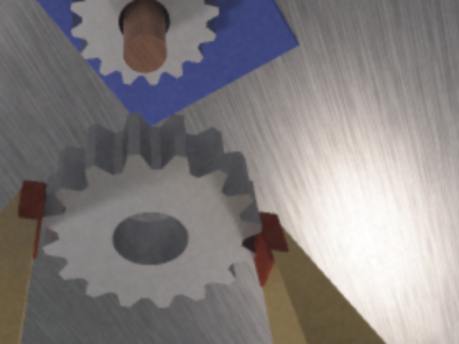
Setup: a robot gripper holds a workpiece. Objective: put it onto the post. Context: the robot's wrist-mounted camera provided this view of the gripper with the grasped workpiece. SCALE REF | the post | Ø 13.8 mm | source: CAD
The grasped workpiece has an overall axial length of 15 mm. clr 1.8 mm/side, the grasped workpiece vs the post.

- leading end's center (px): [149, 196]
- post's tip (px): [145, 54]
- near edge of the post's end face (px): [144, 34]
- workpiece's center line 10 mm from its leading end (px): [150, 225]
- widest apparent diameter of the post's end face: 44 px
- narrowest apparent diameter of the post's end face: 39 px
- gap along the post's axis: 64.8 mm
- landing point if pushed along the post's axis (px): [145, 57]
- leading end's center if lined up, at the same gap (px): [148, 192]
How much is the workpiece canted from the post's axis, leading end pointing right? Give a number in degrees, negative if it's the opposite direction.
0
